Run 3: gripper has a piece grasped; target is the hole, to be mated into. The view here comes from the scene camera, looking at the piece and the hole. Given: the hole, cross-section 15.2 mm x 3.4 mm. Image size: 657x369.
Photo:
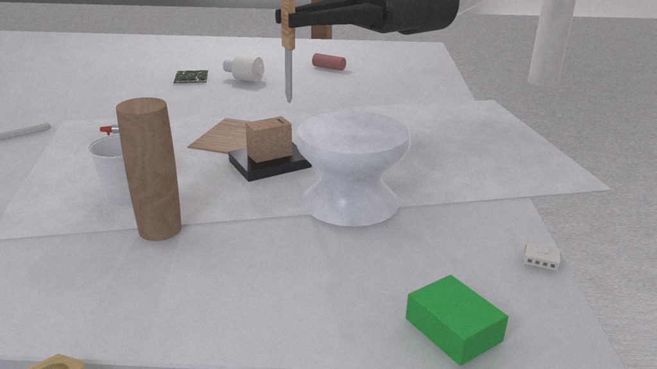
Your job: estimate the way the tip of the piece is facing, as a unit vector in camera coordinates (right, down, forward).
[-0.03, 0.85, 0.52]

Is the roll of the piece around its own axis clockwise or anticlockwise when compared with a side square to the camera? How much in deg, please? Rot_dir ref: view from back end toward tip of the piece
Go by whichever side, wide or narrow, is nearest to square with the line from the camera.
Hard to tell from this view: probably between 18° anticlockwise and 56° anticlockwise. A closer look or another angle would help.

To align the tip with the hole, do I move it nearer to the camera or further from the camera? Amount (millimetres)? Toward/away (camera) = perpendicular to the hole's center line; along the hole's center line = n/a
Can't tell exactly from this view: somewhere between 13 mm nearer and 0 mm. A closer look or another angle would help.

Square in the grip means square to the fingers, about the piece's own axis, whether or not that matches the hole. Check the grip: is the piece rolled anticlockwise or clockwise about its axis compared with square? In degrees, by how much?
Unclear from this view: probably between 10° clockwise and 27° anticlockwise. A closer look or another angle would help.

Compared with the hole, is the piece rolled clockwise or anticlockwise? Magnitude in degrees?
Hard to tell from this view: somewhere between 9° clockwise and 28° anticlockwise. I'd look again from closer, or from another side.

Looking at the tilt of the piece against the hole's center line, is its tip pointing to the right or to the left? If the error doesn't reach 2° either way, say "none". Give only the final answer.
none

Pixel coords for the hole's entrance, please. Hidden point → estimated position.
(280, 121)

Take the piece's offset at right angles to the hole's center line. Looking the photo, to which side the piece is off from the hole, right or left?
Right

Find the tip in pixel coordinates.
(288, 102)

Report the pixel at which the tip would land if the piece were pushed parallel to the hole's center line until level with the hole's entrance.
(289, 118)

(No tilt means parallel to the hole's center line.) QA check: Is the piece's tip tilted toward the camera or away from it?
The tip is tilted 3° away from the camera.

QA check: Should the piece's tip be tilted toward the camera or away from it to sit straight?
The tip should be tilted 3° toward the camera.
